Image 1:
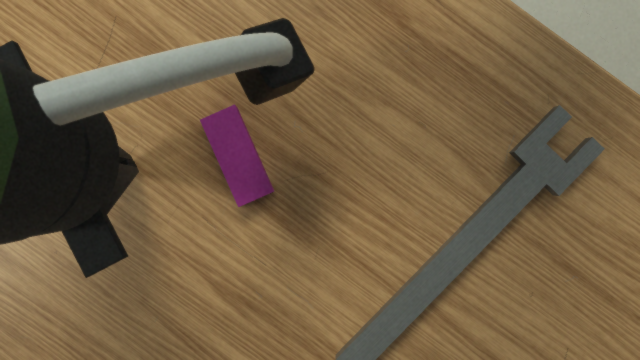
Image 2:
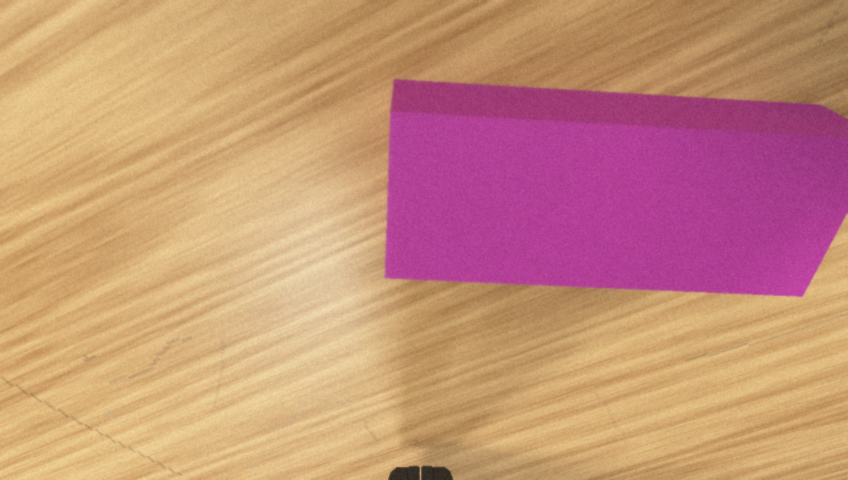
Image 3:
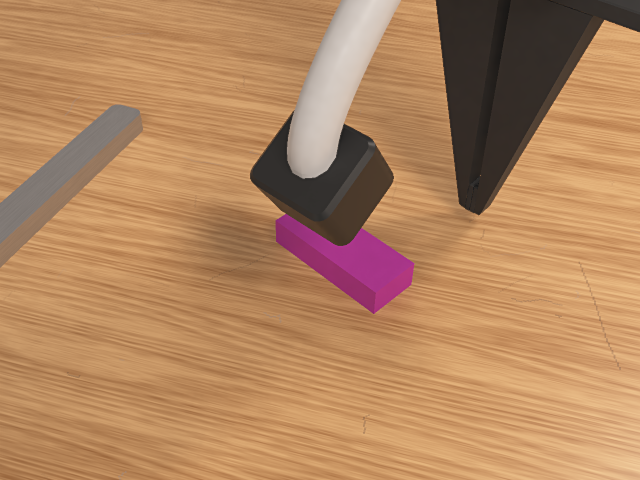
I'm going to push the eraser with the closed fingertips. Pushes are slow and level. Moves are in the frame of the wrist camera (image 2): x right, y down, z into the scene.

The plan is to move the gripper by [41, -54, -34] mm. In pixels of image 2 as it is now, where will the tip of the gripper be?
[742, 160]

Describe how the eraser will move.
It slides, and turns counterclockwise by about 35° (seen from above).

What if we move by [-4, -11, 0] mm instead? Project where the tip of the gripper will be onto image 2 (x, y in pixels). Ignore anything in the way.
[398, 416]
